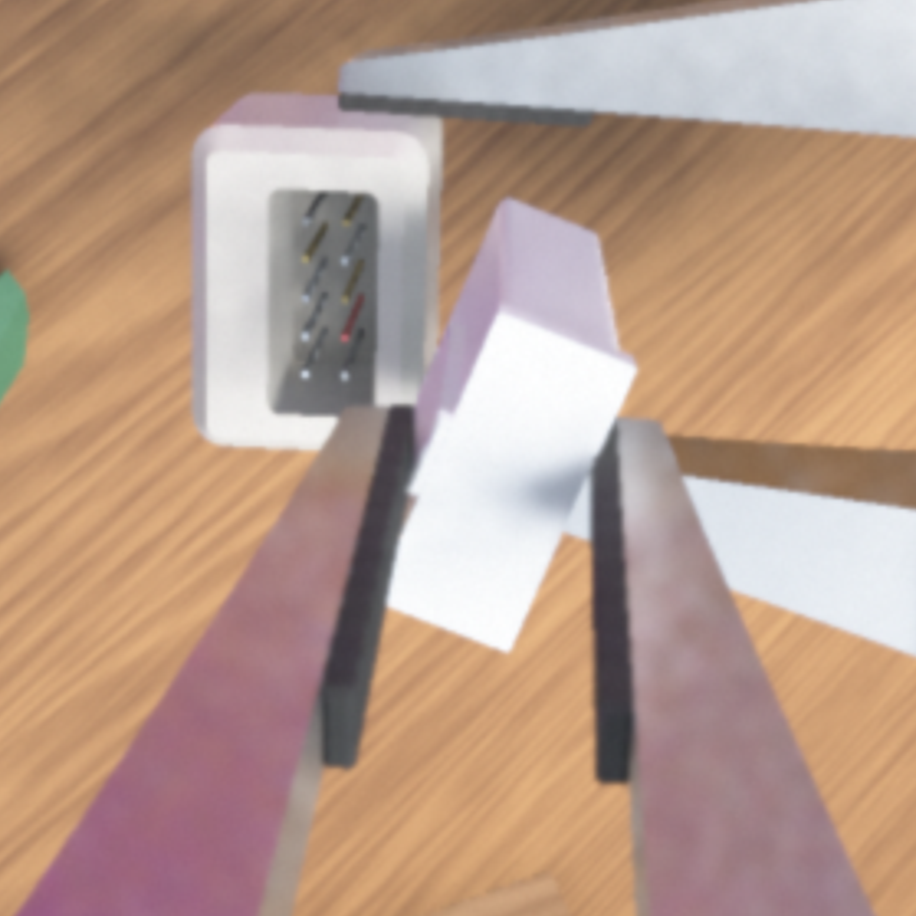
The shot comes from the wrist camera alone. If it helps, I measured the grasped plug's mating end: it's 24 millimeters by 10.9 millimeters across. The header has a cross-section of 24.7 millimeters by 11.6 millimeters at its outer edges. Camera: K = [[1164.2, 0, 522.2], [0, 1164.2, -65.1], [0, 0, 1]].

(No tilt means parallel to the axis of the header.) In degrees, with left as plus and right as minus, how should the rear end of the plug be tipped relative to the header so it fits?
+2°
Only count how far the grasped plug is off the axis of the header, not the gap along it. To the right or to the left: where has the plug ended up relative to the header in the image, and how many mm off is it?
To the right, 19 mm
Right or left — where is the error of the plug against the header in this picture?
Right
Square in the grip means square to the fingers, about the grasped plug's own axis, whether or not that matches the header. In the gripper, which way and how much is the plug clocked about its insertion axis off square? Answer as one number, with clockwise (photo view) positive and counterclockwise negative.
21°
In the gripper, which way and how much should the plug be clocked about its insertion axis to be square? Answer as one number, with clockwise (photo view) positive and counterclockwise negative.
-21°
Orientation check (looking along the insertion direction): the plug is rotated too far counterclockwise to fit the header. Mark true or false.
False
